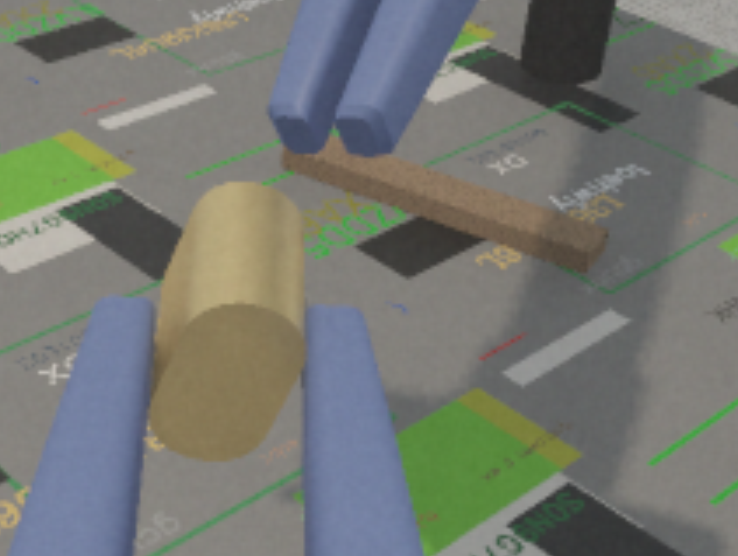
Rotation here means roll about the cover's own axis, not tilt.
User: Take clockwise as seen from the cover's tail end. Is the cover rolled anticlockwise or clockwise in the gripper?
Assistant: Clockwise
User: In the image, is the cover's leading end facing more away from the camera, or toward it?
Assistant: Away
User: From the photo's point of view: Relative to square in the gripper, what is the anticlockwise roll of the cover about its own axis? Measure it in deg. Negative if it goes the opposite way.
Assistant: -18.9
